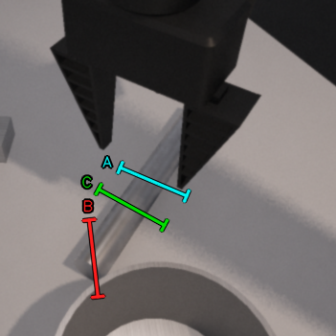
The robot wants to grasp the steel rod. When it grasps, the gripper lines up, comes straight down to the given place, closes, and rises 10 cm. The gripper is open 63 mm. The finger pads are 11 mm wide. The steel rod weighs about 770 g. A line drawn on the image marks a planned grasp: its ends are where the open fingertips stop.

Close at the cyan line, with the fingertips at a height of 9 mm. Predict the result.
It's held firmly, and lifts cleanly.
